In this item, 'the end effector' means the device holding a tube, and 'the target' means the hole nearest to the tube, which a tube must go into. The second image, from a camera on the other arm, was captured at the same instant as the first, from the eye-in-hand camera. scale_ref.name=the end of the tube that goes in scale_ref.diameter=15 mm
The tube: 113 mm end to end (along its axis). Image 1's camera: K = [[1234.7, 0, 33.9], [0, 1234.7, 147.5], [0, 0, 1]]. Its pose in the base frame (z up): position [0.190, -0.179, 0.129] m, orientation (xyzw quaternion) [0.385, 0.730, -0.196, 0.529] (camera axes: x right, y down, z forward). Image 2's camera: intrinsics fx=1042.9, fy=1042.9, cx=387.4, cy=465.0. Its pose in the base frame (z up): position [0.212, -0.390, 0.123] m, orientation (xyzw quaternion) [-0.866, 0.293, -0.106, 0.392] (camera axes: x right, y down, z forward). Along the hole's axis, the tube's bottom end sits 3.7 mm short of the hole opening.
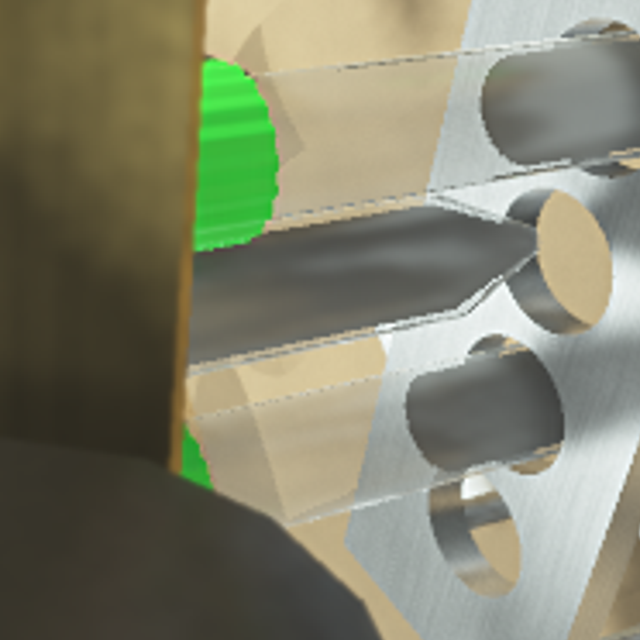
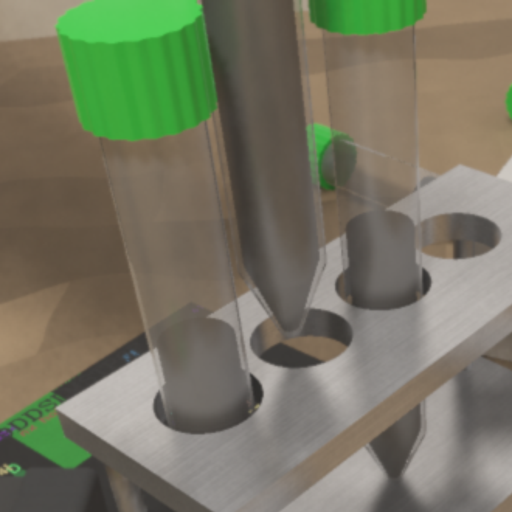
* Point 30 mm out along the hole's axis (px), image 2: (282, 183)
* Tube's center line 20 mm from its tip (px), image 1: (396, 265)
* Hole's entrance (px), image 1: (552, 261)
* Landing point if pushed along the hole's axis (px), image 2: (293, 347)
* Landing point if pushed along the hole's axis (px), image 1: (553, 235)
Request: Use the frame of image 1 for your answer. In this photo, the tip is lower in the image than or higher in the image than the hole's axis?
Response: Higher
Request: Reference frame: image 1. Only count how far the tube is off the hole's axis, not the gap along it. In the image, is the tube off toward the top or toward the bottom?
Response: Top
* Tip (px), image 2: (290, 330)
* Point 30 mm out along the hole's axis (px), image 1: (352, 301)
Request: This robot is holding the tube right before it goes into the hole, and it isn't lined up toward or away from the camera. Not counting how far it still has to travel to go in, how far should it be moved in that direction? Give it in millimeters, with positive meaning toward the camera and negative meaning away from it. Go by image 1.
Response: -1 mm
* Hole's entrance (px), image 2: (301, 337)
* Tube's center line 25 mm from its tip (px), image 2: (273, 200)
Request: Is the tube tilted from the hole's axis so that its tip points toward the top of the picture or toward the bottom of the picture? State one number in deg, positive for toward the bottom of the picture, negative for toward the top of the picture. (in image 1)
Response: 0
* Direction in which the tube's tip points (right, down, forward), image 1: [0.92, -0.12, 0.36]
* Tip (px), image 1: (529, 239)
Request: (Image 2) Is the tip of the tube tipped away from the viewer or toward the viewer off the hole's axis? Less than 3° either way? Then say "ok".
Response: ok
